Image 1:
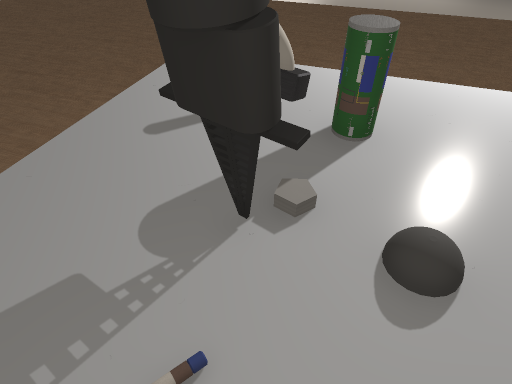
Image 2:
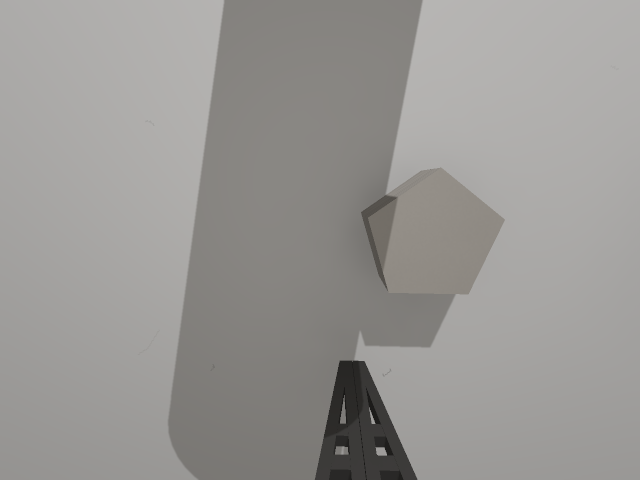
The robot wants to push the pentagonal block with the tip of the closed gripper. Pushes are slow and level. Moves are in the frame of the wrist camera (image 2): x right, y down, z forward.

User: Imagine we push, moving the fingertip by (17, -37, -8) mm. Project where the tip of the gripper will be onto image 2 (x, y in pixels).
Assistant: (403, 270)

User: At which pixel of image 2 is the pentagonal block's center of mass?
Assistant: (424, 235)

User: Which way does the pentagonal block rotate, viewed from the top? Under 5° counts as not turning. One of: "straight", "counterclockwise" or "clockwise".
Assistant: straight

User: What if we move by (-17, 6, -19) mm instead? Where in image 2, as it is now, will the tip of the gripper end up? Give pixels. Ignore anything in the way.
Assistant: (306, 412)

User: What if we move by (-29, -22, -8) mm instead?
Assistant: (273, 313)
